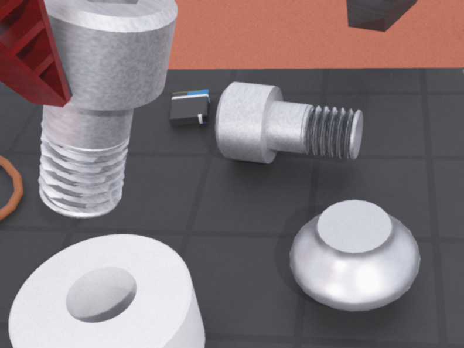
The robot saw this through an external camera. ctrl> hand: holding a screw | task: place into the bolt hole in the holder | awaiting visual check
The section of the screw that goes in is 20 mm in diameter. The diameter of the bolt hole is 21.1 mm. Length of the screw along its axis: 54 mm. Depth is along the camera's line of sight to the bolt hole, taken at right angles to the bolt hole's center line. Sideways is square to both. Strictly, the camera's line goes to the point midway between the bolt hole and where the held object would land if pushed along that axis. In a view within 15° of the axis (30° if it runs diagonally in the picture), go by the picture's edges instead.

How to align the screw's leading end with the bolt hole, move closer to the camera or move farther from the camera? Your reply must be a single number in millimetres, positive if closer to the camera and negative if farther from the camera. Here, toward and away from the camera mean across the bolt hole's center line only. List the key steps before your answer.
Lower end at [80, 193], bolt hole at [101, 293]
Gap along the axis ≈ 42.2 mm
Pushed straight in, it lands at [121, 299]
Its miss has a component of 12.7 px closer to the camera
Scale that way ≈ 2.52 px/mm
Offset = 12.7 / 2.52 = 5.0 mm
Answer: -5.0
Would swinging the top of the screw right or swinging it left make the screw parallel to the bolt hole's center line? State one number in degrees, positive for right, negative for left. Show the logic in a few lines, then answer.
Lower end at [80, 193]
30 mm back along its center line: [90, 89]
If it were straight, that would be at [40, 92]
The difference has a component of 47.9 px right
At about 4.71 px/mm, that's 47.9 / 4.71 = 10.2 mm
Its top leans asin(10.2 / 30) = 20° that way, so its lower end points left
Answer: -20
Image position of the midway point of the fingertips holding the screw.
[97, 50]
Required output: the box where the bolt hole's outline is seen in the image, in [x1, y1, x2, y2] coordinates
[65, 266, 136, 322]
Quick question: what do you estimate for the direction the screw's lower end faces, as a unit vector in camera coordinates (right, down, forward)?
[-0.26, 0.75, 0.61]
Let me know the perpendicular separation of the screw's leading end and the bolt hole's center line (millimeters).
6.9
